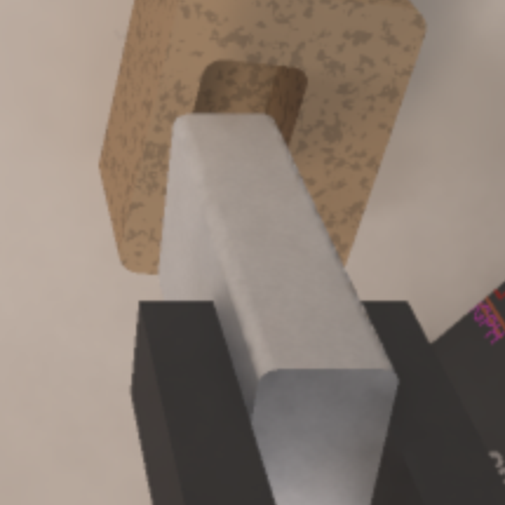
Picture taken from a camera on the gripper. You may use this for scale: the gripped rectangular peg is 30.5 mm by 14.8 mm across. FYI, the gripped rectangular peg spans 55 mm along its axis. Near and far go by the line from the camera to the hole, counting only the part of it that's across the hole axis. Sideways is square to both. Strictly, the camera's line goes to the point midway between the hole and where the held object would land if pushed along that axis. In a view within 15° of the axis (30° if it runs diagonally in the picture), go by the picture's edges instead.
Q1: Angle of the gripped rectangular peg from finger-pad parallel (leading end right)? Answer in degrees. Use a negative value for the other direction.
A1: 0
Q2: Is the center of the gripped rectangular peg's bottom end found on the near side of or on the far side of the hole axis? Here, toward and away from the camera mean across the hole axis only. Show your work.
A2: Leading end at x=214, y=203, hole at x=234, y=152
Gap along the axis ≈ 16.2 mm
Pushed straight in, it lands at x=194, y=147
Its miss has a component of 18.6 px to the near side
Scale that way ≈ 5.21 px/mm
Offset = 18.6 / 5.21 = 3.6 mm
Answer: near side
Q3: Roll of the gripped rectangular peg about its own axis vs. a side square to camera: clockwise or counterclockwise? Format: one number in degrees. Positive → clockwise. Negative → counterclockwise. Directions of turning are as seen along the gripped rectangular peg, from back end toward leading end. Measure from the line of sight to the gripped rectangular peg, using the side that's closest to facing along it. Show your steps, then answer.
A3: Across its leading end, its midline runs from x=165, y=203 to x=263, y=203
Square to the camera, that would run from x=167, y=218 to x=262, y=187
So it's rolled about 22° clockwise
Answer: 22
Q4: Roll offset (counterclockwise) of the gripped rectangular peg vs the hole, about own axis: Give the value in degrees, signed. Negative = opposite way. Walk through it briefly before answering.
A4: Across its leading end, its midline runs from x=165, y=203 to x=263, y=203
Matched to the hole, that would run from x=166, y=197 to x=262, y=208
So it's rolled about 7° counterclockwise
Answer: 7
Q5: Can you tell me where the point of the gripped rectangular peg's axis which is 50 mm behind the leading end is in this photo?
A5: x=299, y=444
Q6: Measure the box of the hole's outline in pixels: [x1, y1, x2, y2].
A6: [162, 57, 312, 239]
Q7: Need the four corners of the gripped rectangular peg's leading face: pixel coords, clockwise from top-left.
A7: x=174, y=114, x=277, y=114, x=251, y=285, x=156, y=285
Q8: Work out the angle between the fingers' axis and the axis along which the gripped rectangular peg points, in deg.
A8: 0 degrees
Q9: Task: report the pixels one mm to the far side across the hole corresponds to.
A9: 5.2
